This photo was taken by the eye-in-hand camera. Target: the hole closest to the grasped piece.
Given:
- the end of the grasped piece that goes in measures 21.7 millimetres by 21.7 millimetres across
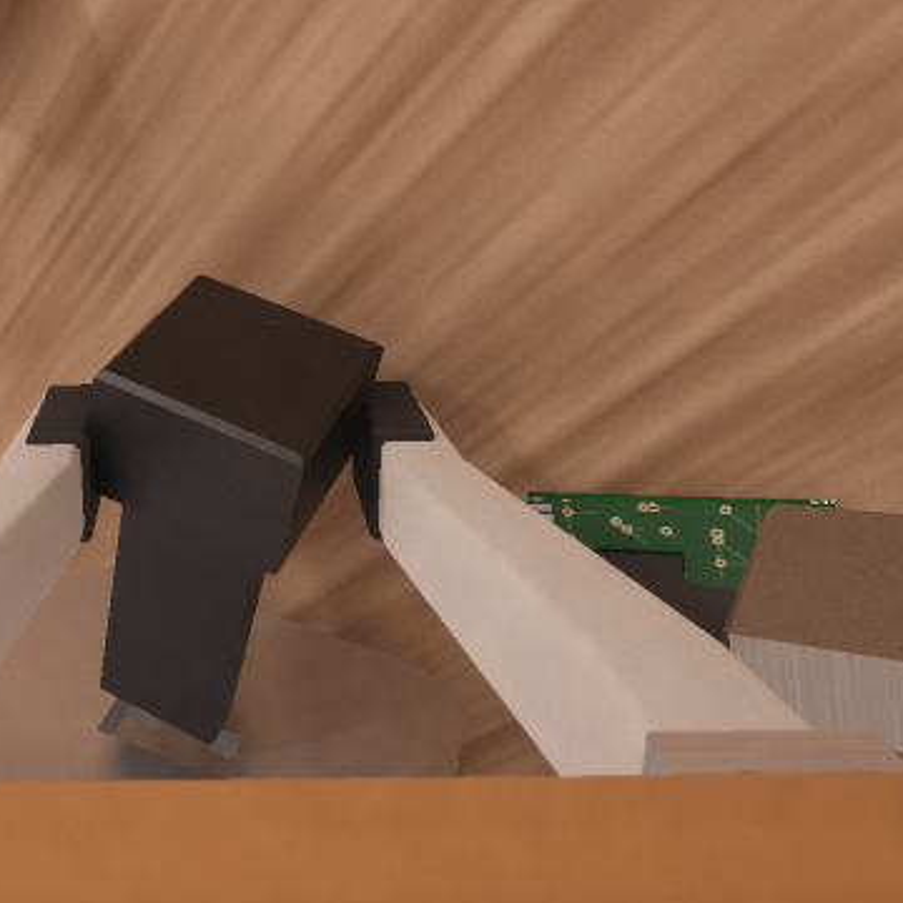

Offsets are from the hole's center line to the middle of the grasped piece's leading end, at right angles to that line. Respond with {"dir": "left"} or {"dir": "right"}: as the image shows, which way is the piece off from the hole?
{"dir": "left"}

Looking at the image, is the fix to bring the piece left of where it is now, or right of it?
The fix is to bring it right.

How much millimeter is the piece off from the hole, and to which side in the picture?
1 mm to the left

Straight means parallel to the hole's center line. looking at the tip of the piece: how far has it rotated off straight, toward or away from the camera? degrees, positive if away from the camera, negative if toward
+4°

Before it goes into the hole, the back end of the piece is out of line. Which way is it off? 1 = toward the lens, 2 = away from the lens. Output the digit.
1

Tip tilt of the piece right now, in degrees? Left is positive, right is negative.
+8°

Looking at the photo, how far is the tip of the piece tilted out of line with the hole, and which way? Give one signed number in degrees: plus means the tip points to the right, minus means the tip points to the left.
-8°
